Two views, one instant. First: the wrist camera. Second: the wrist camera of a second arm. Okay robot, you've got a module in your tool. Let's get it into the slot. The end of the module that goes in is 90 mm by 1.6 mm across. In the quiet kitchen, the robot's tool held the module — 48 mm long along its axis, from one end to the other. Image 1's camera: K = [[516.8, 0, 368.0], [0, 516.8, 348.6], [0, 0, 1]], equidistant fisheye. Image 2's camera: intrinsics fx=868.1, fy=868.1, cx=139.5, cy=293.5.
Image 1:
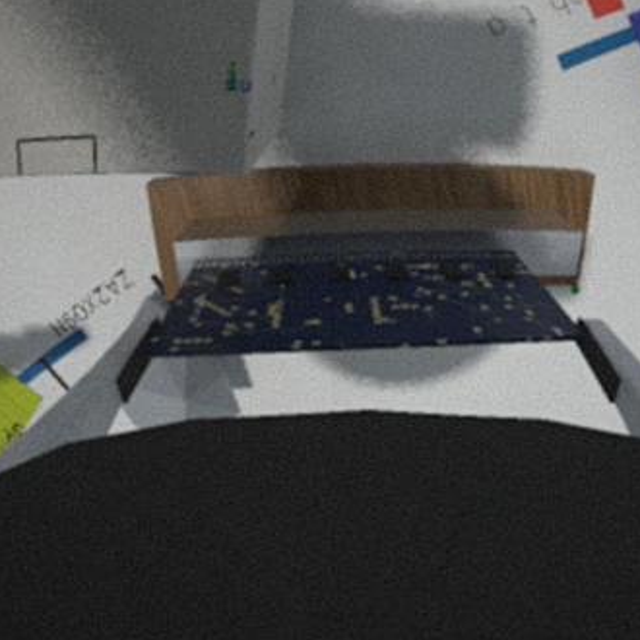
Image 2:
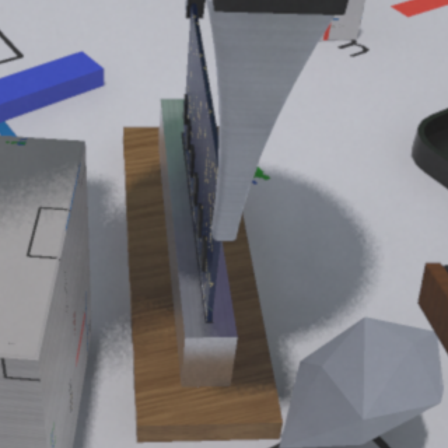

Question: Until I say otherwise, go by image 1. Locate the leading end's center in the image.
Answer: (357, 256)
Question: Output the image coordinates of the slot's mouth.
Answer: (357, 256)
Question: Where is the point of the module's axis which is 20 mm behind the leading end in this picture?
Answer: (361, 286)
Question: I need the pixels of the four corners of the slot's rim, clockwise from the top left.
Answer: (200, 260), (510, 249), (509, 257), (201, 268)
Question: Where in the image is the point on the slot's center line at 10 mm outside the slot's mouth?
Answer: (359, 269)
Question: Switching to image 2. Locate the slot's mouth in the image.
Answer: (195, 216)
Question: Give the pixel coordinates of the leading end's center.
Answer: (195, 216)
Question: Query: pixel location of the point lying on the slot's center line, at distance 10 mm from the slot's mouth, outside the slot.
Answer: (197, 191)
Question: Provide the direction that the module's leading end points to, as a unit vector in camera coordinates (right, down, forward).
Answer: [-0.02, 0.70, 0.71]
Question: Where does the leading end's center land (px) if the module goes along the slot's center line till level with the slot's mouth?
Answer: (195, 216)
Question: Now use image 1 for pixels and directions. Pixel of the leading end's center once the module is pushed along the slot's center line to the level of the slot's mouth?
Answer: (357, 256)
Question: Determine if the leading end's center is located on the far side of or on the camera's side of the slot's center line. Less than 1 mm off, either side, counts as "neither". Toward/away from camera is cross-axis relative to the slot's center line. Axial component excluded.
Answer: neither
